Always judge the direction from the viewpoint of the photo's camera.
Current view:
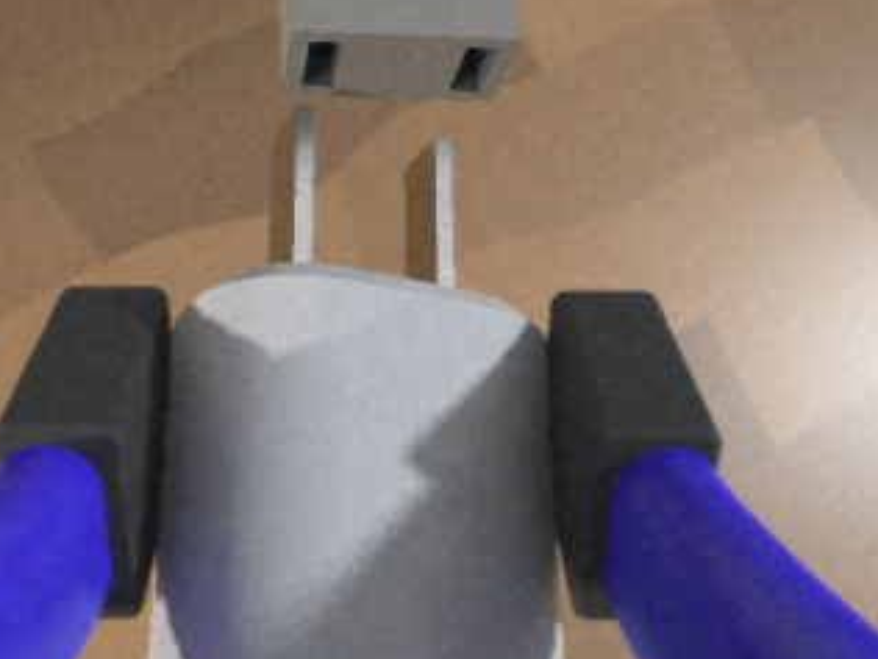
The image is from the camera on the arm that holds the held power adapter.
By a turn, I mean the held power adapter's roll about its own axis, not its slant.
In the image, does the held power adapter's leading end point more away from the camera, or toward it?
away
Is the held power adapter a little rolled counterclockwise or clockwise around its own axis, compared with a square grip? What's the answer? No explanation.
clockwise
